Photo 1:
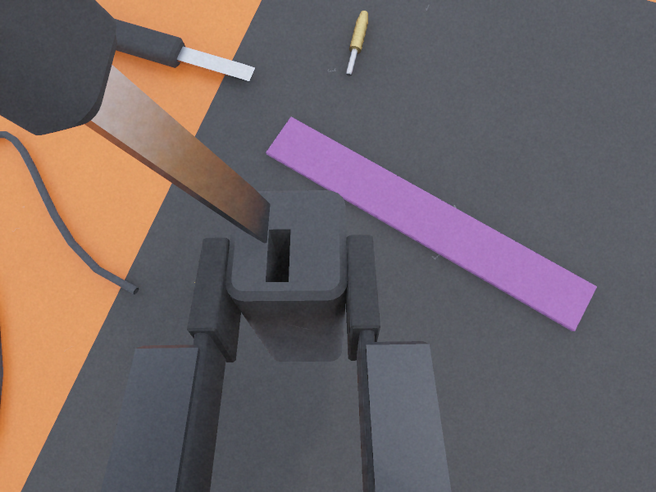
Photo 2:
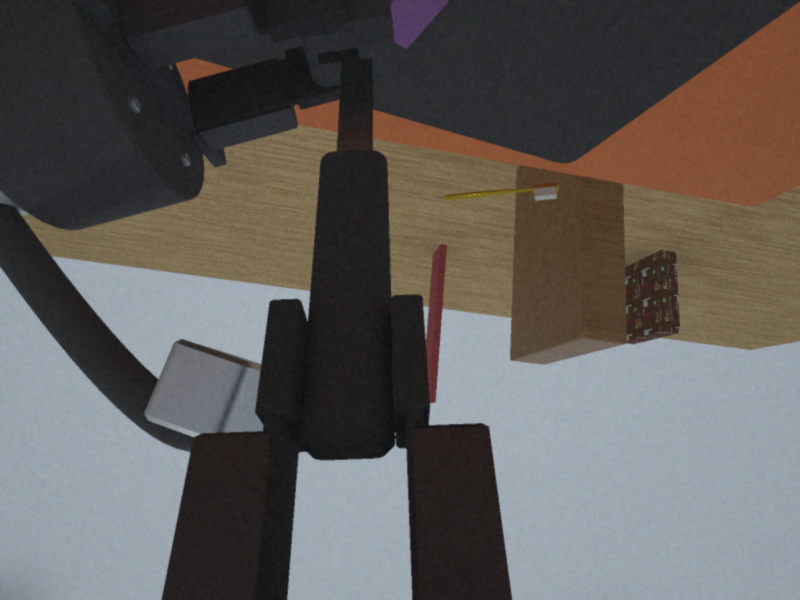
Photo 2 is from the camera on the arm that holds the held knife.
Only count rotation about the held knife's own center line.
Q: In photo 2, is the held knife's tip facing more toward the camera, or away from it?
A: away

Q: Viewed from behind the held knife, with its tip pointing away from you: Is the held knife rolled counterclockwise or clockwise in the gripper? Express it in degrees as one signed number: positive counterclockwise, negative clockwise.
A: 0

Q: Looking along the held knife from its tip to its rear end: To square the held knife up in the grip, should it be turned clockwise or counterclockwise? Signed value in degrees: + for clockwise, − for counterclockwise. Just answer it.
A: 0
